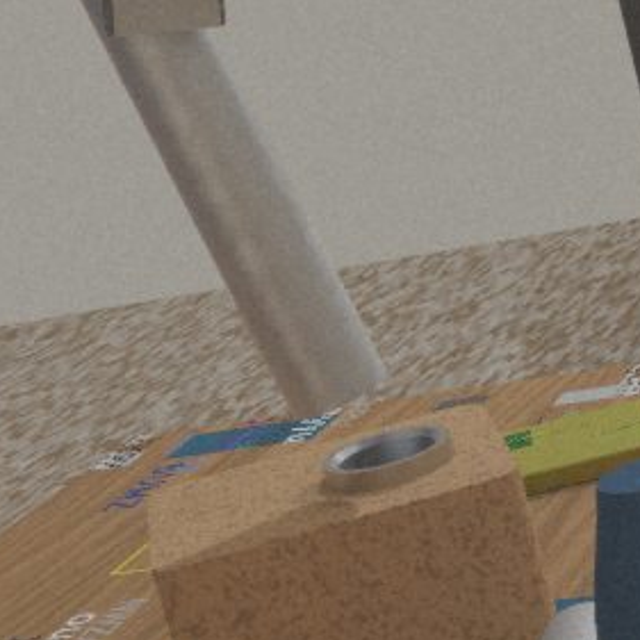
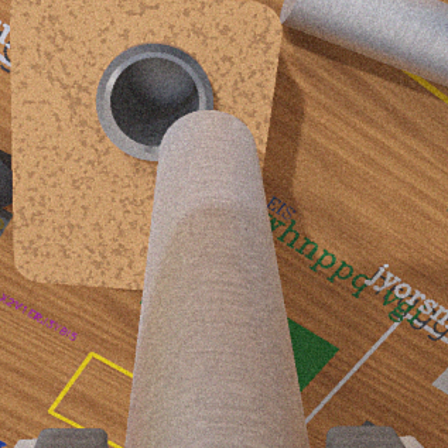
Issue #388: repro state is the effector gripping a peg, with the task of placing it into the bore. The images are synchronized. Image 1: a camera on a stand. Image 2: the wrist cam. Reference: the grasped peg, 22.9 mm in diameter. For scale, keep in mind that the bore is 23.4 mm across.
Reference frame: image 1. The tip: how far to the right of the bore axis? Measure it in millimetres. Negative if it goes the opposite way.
-7
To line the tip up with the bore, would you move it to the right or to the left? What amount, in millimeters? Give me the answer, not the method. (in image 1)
Right, 7 mm
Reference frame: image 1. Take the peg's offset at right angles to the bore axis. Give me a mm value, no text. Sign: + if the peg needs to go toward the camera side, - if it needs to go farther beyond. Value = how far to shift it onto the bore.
-14
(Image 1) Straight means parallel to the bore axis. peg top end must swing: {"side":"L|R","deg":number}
{"side":"R","deg":11}
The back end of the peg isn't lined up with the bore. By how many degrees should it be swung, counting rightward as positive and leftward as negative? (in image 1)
+11°
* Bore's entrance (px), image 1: (385, 448)
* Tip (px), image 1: (339, 394)
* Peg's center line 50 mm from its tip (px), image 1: (239, 195)
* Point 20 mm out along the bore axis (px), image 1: (363, 366)
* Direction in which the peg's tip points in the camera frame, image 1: [0.43, 0.88, 0.22]
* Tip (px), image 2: (208, 155)
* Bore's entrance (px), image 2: (154, 104)
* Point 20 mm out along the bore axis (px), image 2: (151, 121)
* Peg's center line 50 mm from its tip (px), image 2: (212, 293)
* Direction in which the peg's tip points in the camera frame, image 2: [0.04, -0.54, 0.84]
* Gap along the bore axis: 19 mm
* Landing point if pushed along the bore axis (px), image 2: (205, 135)
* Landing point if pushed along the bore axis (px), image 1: (361, 472)
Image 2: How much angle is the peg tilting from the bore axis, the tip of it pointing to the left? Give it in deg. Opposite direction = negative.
-1
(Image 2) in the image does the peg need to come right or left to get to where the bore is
left
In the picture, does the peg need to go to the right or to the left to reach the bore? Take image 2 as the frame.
It needs to go to the left.
